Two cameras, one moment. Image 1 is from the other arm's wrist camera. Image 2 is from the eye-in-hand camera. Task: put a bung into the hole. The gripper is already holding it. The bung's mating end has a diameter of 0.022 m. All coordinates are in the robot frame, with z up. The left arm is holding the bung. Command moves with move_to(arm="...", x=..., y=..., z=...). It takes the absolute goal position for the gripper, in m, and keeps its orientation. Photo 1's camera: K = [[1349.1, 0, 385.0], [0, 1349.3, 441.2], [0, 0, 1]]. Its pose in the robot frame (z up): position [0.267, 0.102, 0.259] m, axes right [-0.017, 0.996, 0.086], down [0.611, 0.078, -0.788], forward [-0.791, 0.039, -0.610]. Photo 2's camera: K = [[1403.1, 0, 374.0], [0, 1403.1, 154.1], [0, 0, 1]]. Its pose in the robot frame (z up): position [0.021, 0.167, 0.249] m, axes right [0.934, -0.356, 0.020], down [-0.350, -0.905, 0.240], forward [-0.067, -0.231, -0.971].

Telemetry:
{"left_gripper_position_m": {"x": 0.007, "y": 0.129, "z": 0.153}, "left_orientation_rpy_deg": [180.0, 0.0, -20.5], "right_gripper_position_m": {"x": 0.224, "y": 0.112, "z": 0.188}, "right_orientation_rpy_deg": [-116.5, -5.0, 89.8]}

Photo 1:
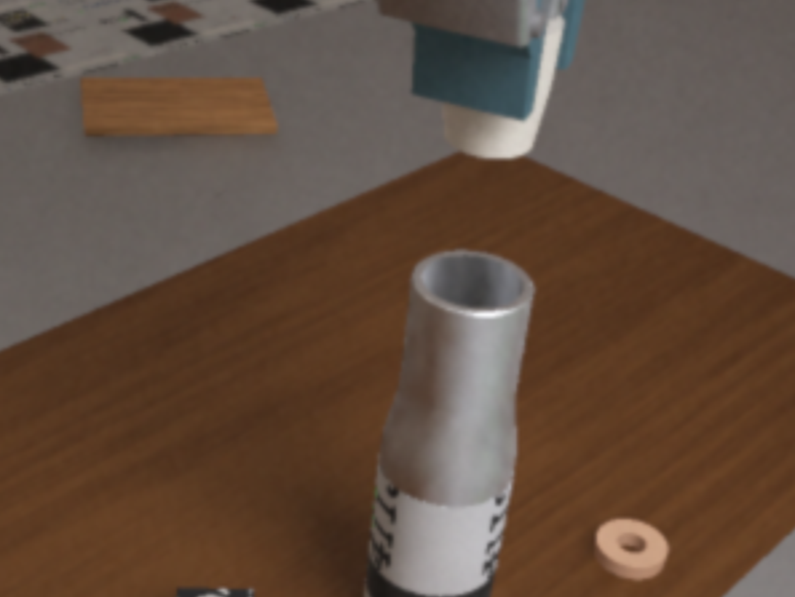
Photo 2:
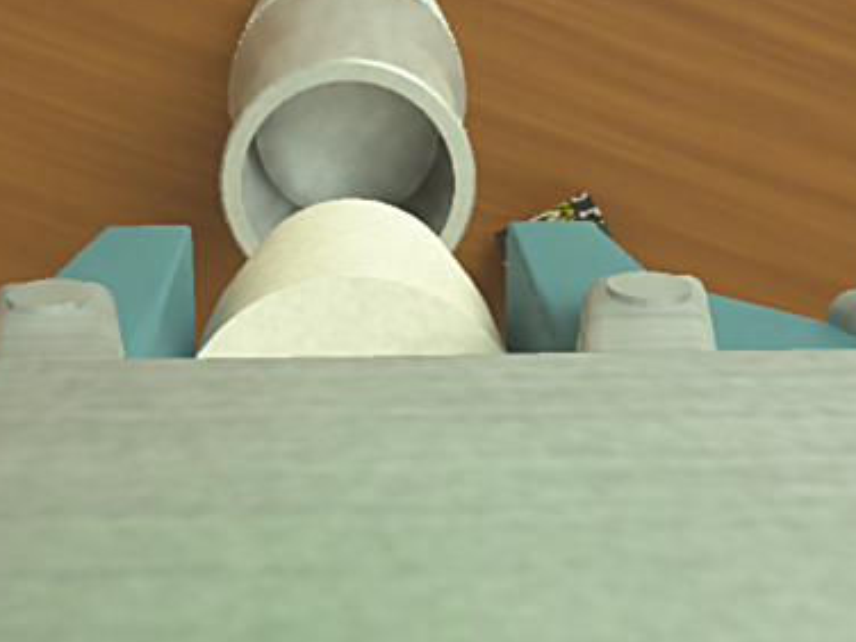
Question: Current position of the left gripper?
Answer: {"x": 0.007, "y": 0.129, "z": 0.153}
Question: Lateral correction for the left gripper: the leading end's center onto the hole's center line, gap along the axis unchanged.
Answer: move_to(arm="left", x=0.007, y=0.130, z=0.153)
